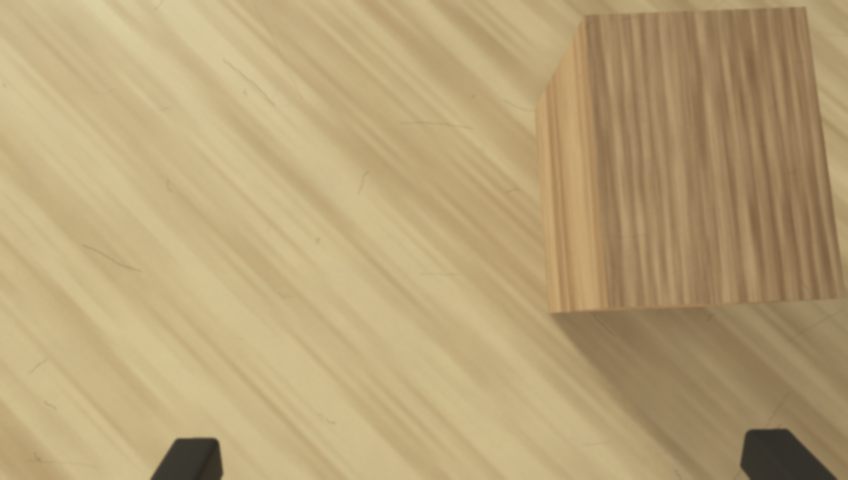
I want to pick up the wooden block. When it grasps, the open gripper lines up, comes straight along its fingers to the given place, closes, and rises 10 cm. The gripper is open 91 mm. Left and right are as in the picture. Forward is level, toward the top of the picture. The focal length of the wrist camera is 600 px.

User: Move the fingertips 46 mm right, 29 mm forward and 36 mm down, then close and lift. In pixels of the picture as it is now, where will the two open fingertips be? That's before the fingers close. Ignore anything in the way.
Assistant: (469, 300) and (846, 295)

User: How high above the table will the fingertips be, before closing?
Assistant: 19 mm

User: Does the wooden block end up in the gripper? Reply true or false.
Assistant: true

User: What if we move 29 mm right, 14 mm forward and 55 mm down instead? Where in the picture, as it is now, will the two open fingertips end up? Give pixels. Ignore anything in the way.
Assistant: (400, 356) and (737, 351)

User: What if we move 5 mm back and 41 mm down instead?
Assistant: (278, 441) and (653, 436)

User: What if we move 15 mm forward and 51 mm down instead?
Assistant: (289, 356) and (635, 350)

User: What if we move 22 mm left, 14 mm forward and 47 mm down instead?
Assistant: (199, 359) and (553, 353)

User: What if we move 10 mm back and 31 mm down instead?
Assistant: (265, 471) and (672, 464)
